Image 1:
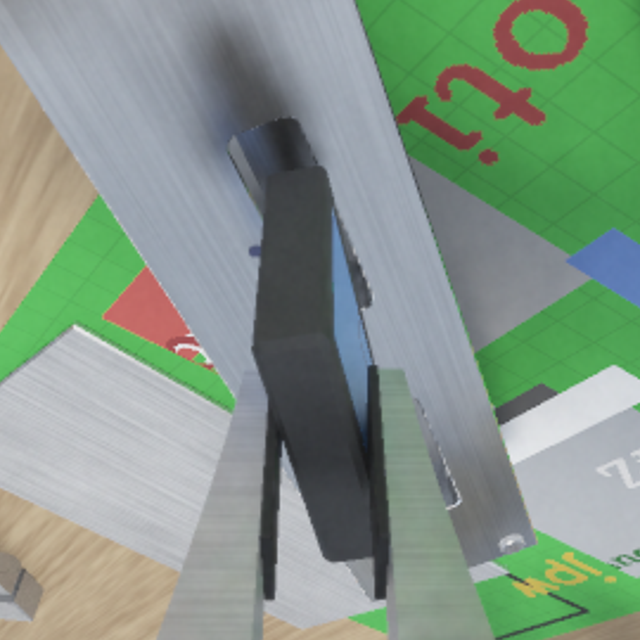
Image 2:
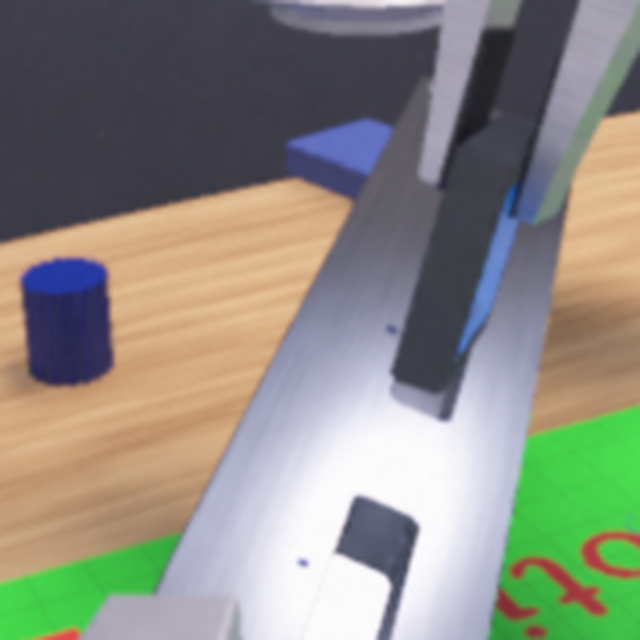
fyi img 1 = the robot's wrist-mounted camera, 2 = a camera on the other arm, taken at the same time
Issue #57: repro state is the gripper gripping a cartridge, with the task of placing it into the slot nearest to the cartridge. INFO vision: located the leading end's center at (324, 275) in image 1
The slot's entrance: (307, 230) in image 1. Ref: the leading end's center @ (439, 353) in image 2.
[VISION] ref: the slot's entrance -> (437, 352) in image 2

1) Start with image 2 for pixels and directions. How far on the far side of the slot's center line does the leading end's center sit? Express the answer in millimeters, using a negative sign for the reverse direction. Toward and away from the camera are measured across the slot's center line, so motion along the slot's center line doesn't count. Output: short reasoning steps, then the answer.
Image 2: leading end at (439, 353), slot at (437, 352)
Image 1: leading end at (324, 275), slot at (307, 230)
Let g be the gap along the axis, d the offset away from image 2's camera, and s the offset to the right in image 2
s ≈ 0.3 mm
In image 2 it looks -0.1 mm out along the axis: 0.88 g + 0.47 d = -0.1
In image 1 it looks 6.9 mm out along the axis: 0.67 g - 0.74 d - 0.04 s = 6.9
Solving: g = 3.3 mm, d = -6.4 mm
=> -6.4

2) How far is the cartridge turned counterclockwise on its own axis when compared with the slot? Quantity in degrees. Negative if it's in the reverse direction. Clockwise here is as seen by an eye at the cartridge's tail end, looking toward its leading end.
-7

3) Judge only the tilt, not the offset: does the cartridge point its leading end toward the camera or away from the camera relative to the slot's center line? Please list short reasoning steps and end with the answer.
If it were straight, the cartridge would be seen about 62° from end-on
It's seen about 71° from end-on
Its tail end leans 71 - 62 = 9° away from the camera, so its leading end points toward the camera
=> toward

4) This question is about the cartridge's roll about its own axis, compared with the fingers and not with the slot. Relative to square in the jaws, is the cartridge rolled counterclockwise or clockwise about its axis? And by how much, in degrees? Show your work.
Across its leading end, its midline runs from (419, 347) to (458, 360)
Square in the fingers, that would run from (421, 346) to (457, 361)
So it's rolled about 12° counterclockwise
=> counterclockwise, 12 deg
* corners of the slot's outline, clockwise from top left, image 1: (223, 141), (294, 113), (376, 304), (318, 326)
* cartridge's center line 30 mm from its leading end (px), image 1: (325, 429)
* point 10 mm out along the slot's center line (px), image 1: (320, 278)
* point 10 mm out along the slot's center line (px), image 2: (463, 300)
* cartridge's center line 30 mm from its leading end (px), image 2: (496, 168)
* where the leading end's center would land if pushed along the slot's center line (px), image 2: (430, 370)
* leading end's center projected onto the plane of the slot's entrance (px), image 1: (320, 260)

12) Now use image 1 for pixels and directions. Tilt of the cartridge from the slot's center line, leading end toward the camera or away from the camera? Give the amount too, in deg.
away, 8 deg
